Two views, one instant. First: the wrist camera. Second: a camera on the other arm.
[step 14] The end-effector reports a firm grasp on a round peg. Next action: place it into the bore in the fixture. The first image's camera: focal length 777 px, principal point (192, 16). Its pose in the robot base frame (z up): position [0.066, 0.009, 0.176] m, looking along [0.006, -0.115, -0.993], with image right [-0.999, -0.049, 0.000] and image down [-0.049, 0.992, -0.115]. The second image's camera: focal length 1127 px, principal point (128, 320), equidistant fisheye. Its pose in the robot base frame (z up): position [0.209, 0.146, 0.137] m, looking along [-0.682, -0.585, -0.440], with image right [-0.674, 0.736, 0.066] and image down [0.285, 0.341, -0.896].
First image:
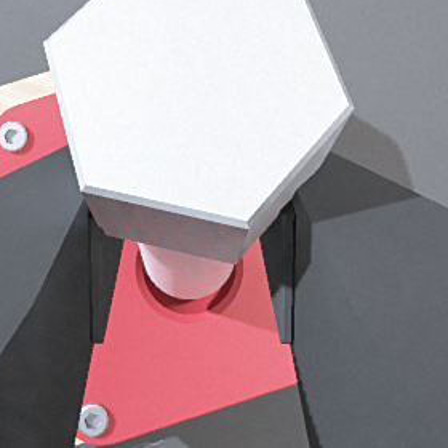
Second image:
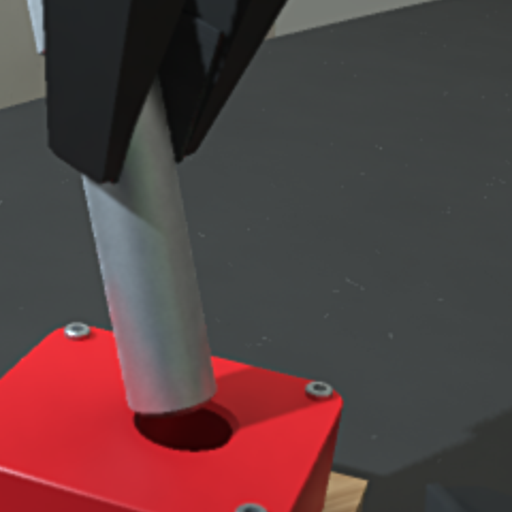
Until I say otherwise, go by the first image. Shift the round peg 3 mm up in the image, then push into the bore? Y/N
No. That move goes the wrong way. Tilt the round peg's rear end 19.7° down in the image, pivoting on its tip. Shift the round peg 3 mm down in the image. Then push it straight in.
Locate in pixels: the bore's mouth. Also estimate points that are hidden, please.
(189, 267)
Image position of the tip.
(189, 251)
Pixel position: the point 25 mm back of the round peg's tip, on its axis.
(190, 223)
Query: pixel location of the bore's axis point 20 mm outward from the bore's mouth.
(188, 293)
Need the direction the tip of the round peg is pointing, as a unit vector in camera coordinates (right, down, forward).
[-0.01, 0.44, 0.90]
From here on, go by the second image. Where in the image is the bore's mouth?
(186, 422)
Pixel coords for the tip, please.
(174, 405)
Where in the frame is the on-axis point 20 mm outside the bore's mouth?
(196, 326)
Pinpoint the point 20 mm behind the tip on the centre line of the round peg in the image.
(154, 301)
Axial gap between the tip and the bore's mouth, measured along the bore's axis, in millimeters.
2 mm
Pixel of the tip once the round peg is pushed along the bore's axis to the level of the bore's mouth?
(173, 416)
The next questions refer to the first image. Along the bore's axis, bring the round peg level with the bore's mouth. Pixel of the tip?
(189, 249)
